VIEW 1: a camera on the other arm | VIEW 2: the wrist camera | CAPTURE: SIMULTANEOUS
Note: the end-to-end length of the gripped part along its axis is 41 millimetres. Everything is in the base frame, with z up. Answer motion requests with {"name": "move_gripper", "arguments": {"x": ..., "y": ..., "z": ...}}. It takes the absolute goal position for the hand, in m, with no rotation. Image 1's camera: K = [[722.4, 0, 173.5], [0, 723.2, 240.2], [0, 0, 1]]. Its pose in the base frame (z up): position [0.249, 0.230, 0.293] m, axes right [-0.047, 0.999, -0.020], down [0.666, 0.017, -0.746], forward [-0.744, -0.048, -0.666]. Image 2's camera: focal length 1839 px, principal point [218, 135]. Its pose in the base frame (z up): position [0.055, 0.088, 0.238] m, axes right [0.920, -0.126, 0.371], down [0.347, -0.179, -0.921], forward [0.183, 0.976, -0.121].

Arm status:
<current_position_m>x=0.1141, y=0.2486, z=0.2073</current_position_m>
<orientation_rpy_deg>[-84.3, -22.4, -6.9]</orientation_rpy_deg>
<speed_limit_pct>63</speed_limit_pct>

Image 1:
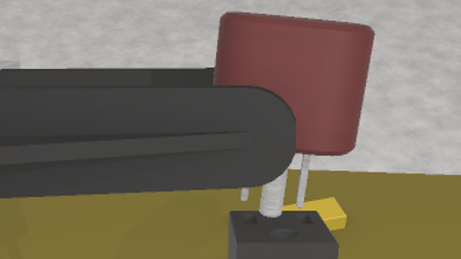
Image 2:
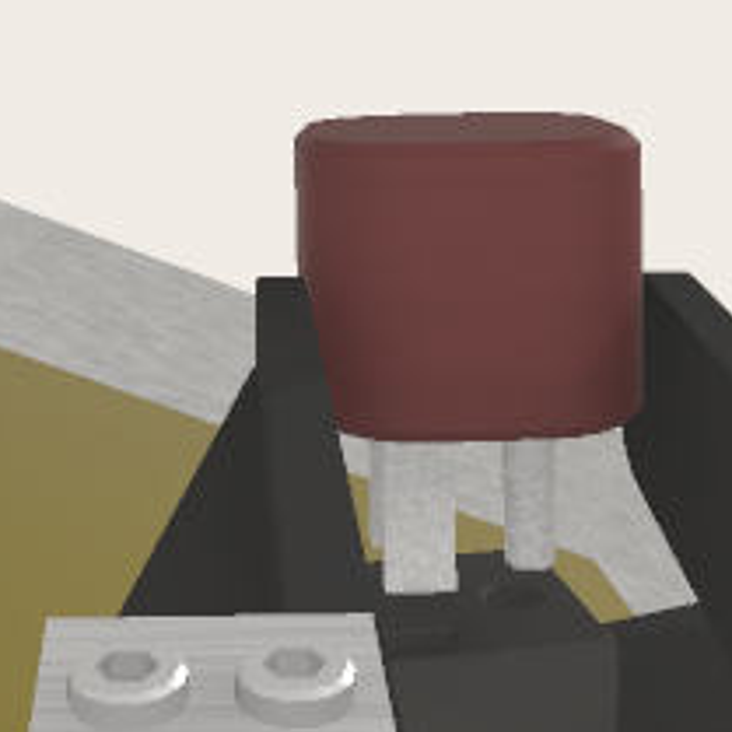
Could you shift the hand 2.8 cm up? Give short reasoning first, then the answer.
Now at x=0.1141, y=0.2486, z=0.2073
Move by x=0.0000, y=0.0000, z=0.0280
x: 0.1141 + 0.0000 = 0.1141
y: 0.2486 + 0.0000 = 0.2486
z: 0.2073 + 0.0280 = 0.2353
Final answer: {"name": "move_gripper", "arguments": {"x": 0.1141, "y": 0.2486, "z": 0.2353}}
